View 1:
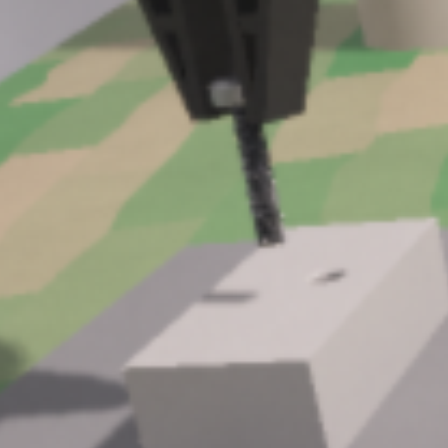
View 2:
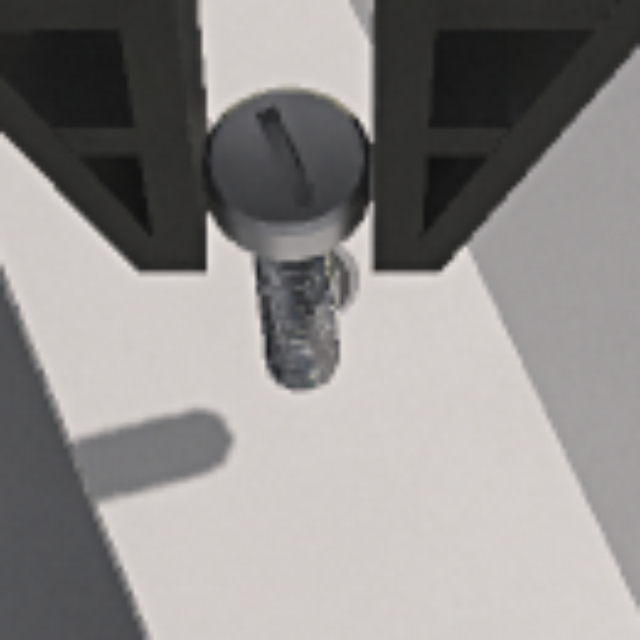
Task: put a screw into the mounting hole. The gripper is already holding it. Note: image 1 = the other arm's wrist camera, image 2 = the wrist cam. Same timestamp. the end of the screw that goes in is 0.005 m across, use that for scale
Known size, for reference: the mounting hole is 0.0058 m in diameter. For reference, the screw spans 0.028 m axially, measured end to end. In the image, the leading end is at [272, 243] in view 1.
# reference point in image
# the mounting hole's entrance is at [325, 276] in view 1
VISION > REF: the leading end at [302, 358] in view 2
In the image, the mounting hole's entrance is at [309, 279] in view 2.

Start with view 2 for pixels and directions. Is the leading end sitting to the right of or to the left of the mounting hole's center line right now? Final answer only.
left
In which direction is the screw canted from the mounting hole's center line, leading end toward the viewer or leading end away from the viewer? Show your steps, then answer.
If it were straight, the screw would be seen about 21° from end-on
It's seen about 24° from end-on
Its top leans 24 - 21 = 3° away from the viewer, so its leading end points toward the viewer
Answer: toward
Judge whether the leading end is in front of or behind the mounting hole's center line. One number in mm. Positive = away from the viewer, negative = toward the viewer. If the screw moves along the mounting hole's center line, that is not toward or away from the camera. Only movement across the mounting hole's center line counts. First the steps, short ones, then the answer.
View 2: leading end at [302, 358], mounting hole at [309, 279]
View 1: leading end at [272, 243], mounting hole at [325, 276]
Let g be the gap along the axis, d the offset away from view 2's camera, and s the offset to the right in view 2
s ≈ -0.7 mm
In view 2 it looks -5.1 mm out along the axis: 0.39 g + 0.92 d = -5.1
In view 1 it looks 7.1 mm out along the axis: 0.95 g + 0.22 d - 0.22 s = 7.1
Solving: g = 9.5 mm, d = -9.6 mm
Answer: -9.6
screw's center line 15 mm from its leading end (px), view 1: [254, 155]
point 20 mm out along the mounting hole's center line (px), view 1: [301, 165]
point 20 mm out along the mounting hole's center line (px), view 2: [305, 154]
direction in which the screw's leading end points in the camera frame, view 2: [0.02, 0.41, 0.91]
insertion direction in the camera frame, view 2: [0.00, 0.37, 0.93]
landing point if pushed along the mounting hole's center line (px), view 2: [304, 408]
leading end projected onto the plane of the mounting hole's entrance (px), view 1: [284, 296]
